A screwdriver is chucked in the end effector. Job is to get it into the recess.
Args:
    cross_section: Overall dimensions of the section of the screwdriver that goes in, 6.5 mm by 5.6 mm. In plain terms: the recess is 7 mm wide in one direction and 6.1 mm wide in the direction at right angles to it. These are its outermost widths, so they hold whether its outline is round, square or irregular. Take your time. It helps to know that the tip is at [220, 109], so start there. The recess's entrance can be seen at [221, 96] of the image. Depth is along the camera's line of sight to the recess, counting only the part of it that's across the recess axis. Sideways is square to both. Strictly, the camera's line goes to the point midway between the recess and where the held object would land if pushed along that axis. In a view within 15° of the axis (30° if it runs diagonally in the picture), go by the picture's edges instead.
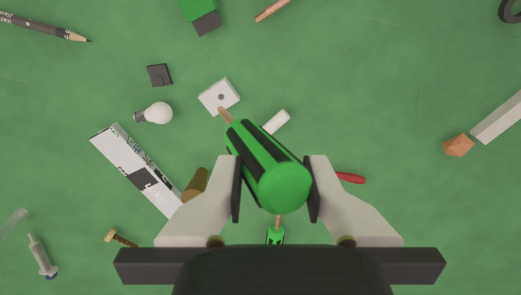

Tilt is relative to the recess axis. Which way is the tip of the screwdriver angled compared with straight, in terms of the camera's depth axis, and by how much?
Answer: Away from the camera, 17°
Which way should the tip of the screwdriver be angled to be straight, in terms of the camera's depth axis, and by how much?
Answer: Toward the camera, 17°
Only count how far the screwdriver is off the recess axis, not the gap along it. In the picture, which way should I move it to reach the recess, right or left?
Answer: left
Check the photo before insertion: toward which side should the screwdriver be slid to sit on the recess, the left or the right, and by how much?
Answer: The left, 3.0 mm
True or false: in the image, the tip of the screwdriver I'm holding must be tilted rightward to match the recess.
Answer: True
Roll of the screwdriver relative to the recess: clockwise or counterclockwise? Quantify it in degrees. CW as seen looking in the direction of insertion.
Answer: Can't tell exactly from this view: somewhere between 30° clockwise and 7° counterclockwise. A closer look or another angle would help.
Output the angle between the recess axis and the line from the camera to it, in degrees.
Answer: 23°
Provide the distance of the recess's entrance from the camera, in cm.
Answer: 25.7 cm
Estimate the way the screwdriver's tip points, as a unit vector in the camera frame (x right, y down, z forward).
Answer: [-0.30, -0.34, 0.89]
